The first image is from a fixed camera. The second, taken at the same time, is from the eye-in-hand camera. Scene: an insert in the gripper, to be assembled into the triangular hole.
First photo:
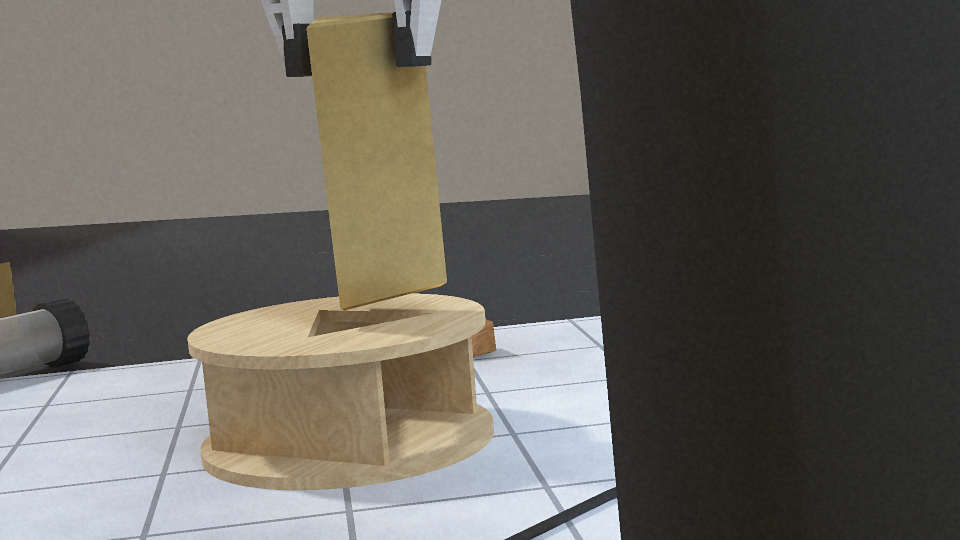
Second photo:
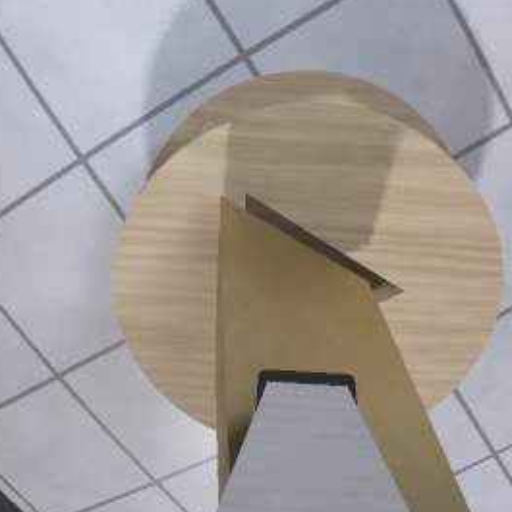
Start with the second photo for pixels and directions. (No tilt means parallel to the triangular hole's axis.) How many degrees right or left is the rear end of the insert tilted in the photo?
5° right.
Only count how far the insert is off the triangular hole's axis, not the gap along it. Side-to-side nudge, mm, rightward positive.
6.9 mm
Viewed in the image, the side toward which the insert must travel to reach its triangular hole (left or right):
Right
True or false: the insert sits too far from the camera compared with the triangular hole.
False
